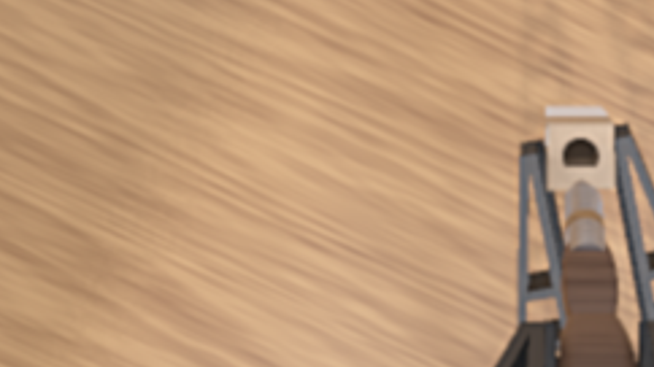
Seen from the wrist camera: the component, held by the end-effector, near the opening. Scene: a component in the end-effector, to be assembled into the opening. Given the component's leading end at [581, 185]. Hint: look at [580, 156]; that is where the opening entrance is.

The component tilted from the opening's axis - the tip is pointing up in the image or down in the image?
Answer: Up
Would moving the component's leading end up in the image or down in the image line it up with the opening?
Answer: Up
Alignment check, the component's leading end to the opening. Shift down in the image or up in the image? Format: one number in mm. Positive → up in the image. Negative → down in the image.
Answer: 4.1
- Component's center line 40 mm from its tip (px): [596, 361]
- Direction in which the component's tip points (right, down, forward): [-0.01, -0.53, 0.85]
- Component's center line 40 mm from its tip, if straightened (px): [590, 224]
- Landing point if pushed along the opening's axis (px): [579, 179]
